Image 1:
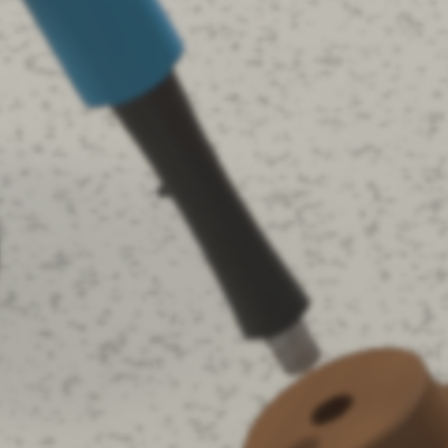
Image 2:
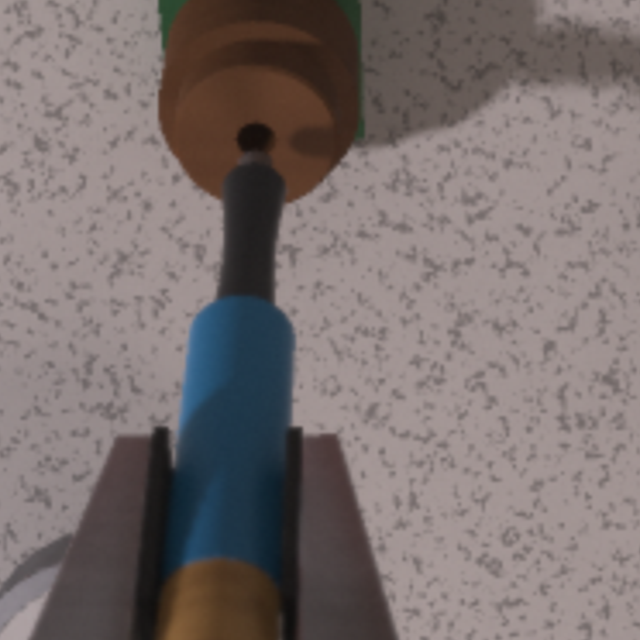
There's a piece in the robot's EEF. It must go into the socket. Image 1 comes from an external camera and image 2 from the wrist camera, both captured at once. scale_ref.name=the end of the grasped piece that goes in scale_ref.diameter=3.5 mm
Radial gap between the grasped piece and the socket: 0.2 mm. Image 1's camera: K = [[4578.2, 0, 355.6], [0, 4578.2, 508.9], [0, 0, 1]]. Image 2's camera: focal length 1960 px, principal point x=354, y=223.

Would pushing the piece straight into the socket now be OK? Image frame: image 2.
Yes. It's lined up and straight, so slide it straight in.
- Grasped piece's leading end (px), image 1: x=303, y=362
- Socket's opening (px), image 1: x=331, y=409
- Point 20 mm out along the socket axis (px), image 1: x=215, y=213
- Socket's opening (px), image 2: x=256, y=140
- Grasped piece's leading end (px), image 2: x=256, y=164
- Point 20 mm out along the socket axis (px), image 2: x=247, y=251
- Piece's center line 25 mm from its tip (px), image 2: x=244, y=313
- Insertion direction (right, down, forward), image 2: [0.00, -0.55, 0.84]
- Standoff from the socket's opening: 5.0 mm
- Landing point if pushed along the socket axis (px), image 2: x=258, y=138
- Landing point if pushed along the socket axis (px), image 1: x=331, y=411
